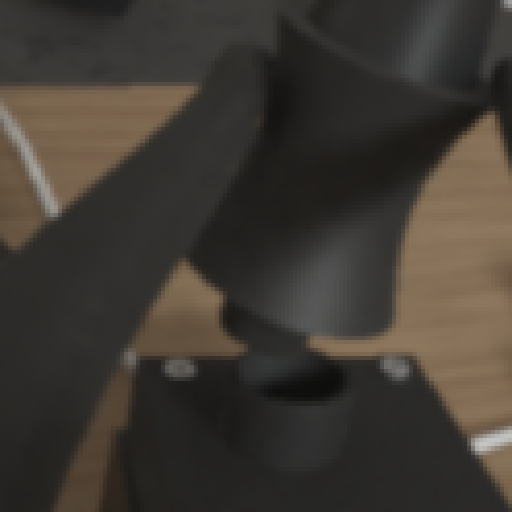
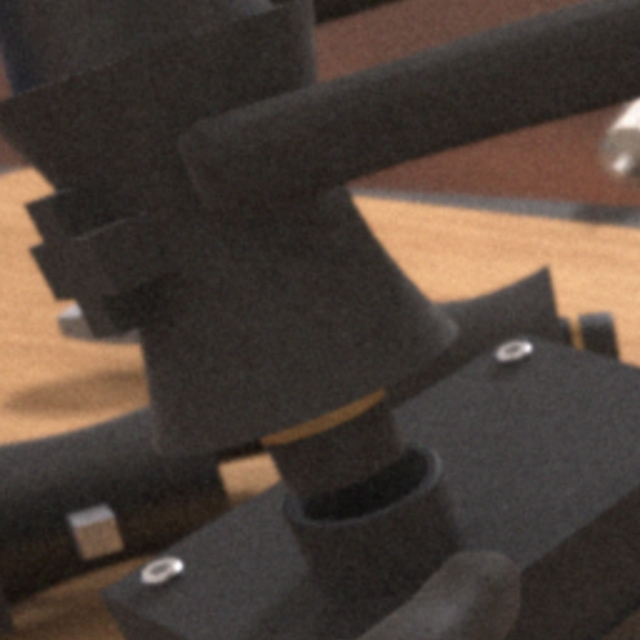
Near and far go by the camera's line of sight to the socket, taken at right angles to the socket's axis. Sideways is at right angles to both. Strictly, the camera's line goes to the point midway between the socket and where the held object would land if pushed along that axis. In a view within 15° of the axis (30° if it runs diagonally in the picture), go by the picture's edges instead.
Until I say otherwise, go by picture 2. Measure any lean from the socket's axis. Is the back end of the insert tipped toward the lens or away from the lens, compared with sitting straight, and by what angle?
Away from the lens, 13°

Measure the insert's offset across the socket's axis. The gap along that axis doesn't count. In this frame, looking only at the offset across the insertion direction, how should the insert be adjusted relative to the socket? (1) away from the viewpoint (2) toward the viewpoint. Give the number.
1

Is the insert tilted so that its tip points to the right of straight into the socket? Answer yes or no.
yes

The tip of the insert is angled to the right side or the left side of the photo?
It is angled to the right side.
